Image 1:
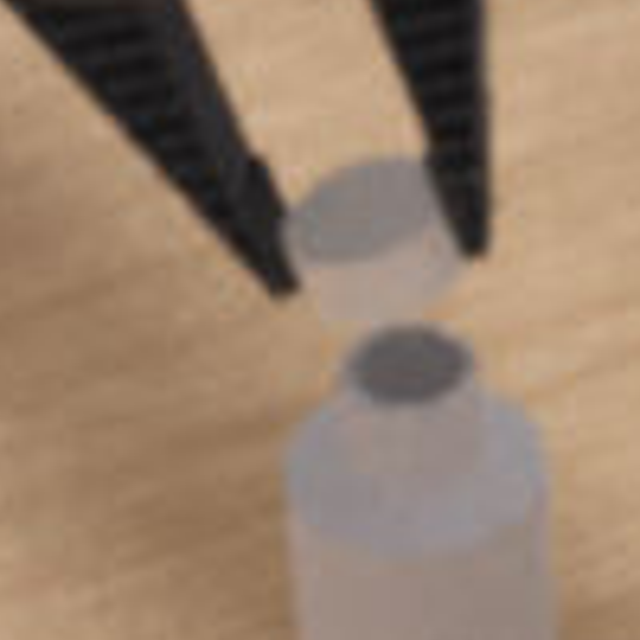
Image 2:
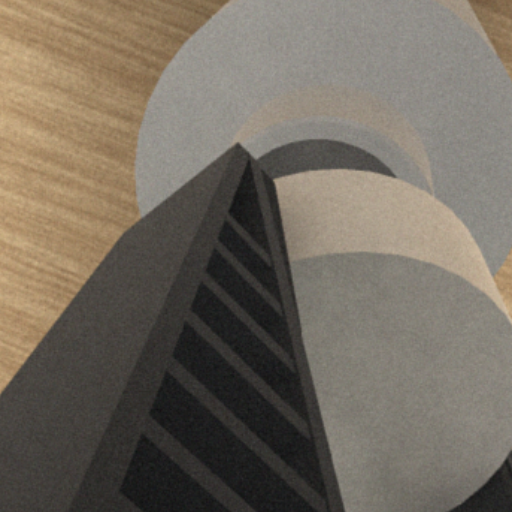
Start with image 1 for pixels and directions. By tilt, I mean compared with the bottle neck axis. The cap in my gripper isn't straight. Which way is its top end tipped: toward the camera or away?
Away from the camera.
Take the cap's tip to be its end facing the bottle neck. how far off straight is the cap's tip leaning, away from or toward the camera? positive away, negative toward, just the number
-2°
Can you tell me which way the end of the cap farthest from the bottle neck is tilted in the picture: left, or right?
Left
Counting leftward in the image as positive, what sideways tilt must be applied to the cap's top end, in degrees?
-15°
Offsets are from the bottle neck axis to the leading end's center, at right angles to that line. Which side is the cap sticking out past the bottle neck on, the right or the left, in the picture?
left
